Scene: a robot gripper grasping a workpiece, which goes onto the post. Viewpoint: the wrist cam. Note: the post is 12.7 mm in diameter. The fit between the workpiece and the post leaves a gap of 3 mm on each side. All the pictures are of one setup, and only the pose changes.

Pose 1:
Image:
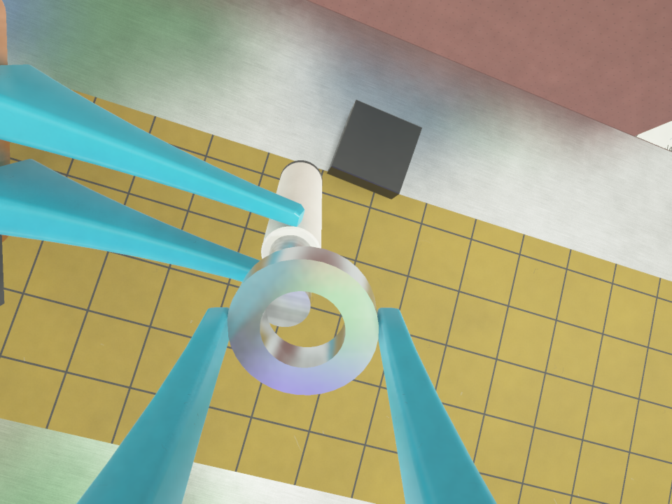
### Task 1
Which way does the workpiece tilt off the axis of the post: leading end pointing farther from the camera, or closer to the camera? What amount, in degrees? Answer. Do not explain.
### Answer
8° farther
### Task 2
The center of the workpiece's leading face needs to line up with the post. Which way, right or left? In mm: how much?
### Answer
5 mm left
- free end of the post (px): (284, 305)

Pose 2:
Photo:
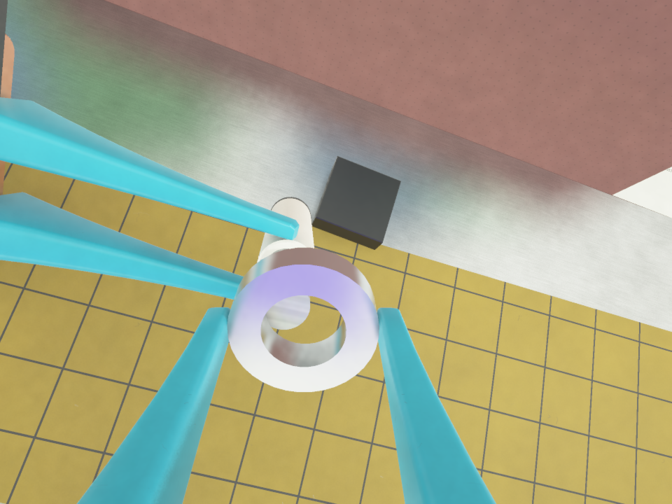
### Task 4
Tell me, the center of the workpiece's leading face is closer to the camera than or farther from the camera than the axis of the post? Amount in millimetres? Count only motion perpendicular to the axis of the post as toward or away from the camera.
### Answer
0 mm
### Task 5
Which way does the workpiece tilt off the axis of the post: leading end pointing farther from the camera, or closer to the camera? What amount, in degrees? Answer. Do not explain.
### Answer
7° closer
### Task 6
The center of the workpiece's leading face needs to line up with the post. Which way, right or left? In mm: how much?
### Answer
5 mm left
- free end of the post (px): (283, 305)

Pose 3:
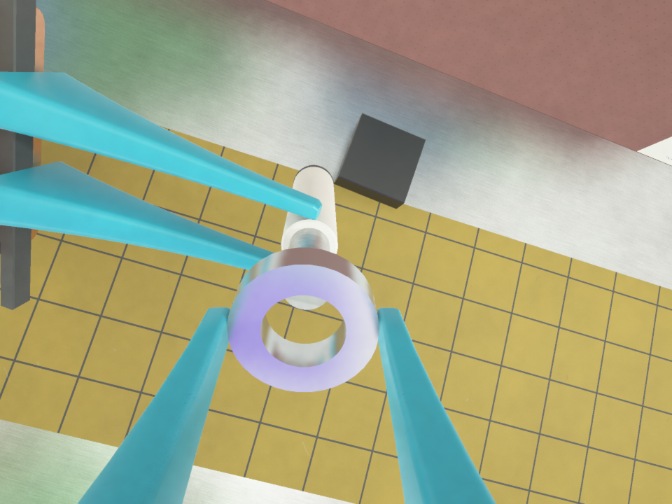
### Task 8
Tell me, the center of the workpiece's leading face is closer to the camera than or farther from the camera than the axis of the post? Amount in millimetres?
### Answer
0 mm
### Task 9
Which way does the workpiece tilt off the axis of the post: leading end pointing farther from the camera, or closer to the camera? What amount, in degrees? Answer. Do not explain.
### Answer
0°
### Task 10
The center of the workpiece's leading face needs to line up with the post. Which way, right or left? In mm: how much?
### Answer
0 mm
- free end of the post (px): (306, 288)
